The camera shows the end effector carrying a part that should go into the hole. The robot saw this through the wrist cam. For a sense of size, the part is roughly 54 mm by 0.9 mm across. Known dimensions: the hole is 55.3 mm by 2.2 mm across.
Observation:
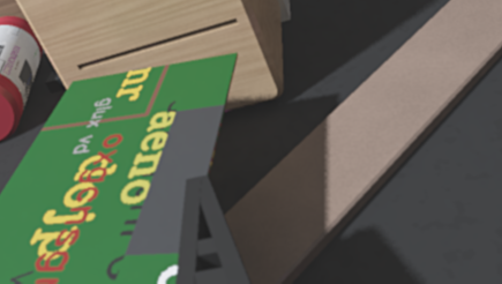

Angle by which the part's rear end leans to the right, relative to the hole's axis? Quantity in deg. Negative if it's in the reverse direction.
-4
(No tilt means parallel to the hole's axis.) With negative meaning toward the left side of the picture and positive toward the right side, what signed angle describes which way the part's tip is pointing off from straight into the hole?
+4°
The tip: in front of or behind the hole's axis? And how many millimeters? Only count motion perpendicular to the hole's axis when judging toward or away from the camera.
0.4 mm behind
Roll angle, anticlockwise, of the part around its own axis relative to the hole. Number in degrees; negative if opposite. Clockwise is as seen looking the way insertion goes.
-3
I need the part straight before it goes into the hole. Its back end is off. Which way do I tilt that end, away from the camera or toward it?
Toward the camera.
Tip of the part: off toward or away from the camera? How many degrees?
Toward, 3°
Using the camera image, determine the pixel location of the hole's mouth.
(153, 45)
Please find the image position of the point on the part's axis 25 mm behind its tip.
(125, 122)
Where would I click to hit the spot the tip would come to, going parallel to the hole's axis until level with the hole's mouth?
(157, 48)
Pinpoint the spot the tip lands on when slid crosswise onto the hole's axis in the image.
(147, 65)
